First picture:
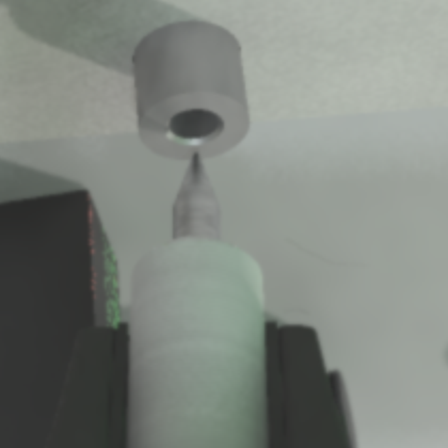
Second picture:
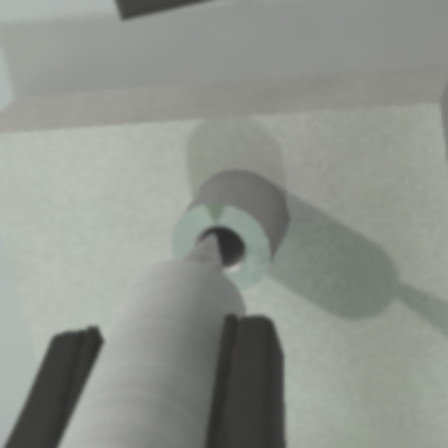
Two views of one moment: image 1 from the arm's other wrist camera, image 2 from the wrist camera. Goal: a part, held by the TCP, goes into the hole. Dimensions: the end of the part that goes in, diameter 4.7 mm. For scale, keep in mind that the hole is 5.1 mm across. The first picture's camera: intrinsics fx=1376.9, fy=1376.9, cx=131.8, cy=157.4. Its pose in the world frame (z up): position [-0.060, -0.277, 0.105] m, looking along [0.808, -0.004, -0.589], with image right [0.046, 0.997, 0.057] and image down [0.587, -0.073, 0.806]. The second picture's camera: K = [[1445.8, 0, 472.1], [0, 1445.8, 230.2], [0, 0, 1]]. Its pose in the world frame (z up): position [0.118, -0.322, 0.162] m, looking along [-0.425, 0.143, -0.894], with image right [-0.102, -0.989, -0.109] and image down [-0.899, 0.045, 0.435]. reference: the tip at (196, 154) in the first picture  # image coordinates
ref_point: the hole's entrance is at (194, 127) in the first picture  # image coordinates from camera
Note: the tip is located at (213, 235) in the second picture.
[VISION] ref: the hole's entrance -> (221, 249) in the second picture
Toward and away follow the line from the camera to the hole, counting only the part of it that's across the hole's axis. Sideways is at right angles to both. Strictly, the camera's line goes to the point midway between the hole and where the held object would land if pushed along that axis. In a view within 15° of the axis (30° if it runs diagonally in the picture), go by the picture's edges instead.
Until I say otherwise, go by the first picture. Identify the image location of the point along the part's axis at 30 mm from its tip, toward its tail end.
(197, 417)

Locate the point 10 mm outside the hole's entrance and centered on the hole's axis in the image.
(202, 209)

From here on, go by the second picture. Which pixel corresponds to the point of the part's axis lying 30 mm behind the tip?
(154, 398)

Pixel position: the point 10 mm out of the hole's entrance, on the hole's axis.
(195, 291)

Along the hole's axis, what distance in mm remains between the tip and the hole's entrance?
1.6 mm

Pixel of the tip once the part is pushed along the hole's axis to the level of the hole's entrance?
(217, 229)

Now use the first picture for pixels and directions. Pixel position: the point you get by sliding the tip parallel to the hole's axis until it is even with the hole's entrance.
(194, 141)

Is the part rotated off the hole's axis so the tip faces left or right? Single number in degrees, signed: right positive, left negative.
4

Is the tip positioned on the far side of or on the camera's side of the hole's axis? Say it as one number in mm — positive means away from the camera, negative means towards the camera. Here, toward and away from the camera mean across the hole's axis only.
2.4

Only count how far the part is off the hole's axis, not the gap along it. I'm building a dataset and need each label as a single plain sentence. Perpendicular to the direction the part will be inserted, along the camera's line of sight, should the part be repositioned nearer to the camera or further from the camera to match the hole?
It should be repositioned nearer to the camera.

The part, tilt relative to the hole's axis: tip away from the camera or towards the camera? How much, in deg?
Away, 4 degrees

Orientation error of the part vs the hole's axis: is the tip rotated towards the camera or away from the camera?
Away

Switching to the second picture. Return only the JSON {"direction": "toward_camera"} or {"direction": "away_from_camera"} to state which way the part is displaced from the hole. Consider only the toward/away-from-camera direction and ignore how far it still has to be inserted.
{"direction": "toward_camera"}

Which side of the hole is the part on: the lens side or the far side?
the lens side
